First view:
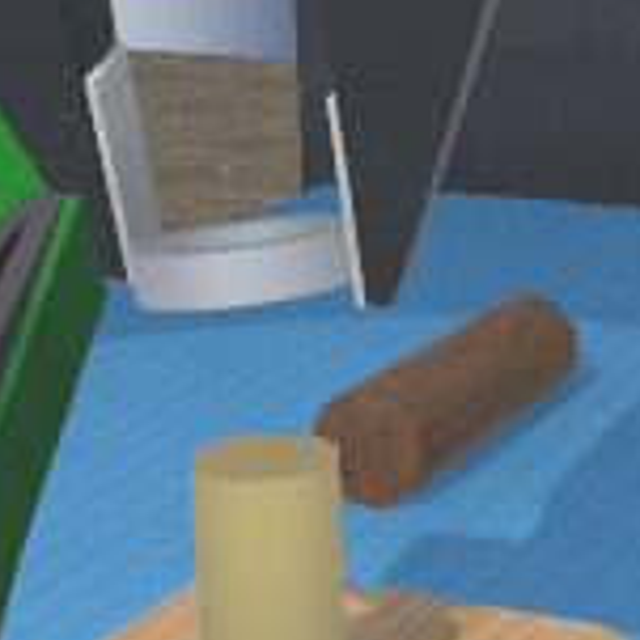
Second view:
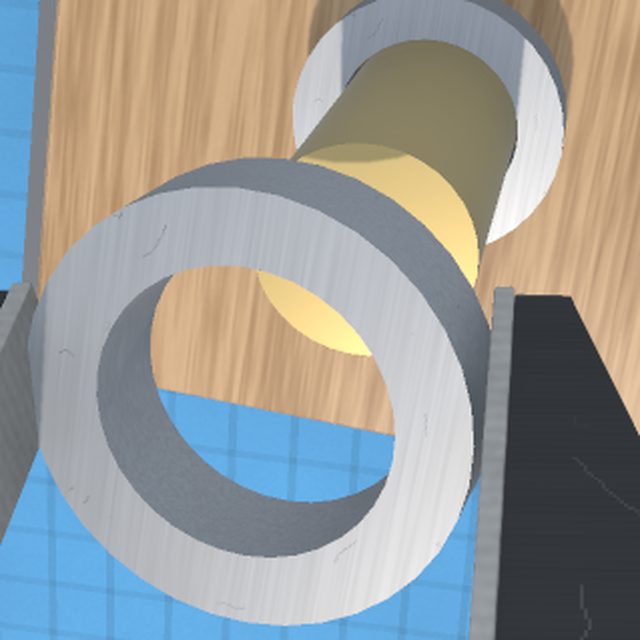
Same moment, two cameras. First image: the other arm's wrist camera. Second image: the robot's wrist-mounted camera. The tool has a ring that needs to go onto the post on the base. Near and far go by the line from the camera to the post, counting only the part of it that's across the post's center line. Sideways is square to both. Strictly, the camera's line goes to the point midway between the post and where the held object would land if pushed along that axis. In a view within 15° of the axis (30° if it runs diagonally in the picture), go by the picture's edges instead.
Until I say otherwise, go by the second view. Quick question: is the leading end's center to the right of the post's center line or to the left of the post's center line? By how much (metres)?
Left, 0.0012 m
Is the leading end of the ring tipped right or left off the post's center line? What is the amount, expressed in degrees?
Right, 8°
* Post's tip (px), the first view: (265,455)
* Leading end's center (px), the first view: (254,287)
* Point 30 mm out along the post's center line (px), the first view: (256,249)
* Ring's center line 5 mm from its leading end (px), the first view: (249,252)
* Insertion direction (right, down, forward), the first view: [-0.02, 0.97, 0.24]
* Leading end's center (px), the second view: (286,369)
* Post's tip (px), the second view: (364,252)
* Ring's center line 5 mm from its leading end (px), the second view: (258,399)
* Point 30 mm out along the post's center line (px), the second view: (279,421)
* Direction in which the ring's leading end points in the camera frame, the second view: [0.20, -0.26, 0.94]
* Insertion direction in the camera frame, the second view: [0.07, -0.32, 0.94]
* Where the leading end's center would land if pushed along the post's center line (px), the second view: (354,242)
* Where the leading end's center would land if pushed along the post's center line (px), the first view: (261,453)
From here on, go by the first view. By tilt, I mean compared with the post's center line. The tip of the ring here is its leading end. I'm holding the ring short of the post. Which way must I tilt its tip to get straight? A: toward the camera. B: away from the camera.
B
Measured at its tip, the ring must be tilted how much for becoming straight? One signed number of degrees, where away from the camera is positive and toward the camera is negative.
+6°
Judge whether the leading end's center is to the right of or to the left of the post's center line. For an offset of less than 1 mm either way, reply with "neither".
neither
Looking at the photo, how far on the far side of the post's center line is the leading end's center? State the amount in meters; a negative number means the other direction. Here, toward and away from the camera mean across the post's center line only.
0.0012
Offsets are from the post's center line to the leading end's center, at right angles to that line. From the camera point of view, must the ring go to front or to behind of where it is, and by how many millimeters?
To front, 1.2 mm
